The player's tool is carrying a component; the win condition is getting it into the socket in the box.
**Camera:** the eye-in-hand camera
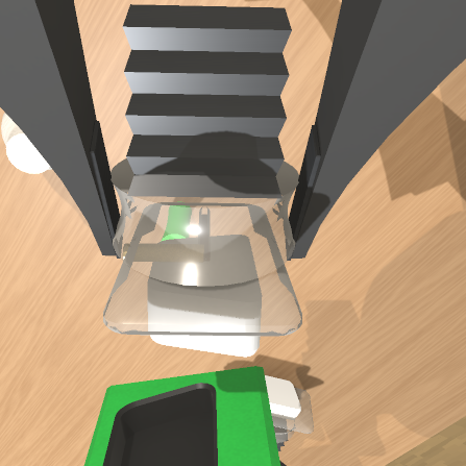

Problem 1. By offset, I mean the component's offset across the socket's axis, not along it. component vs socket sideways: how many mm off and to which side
12.8 mm, right
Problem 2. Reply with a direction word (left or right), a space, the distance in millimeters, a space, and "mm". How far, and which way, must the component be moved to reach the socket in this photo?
left 12.8 mm
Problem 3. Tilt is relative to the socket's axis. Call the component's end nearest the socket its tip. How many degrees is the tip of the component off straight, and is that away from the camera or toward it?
1.6°, away from the camera
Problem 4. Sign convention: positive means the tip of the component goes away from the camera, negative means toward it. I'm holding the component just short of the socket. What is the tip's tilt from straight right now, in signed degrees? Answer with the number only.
1.6
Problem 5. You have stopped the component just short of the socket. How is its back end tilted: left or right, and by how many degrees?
Right, 9.3°
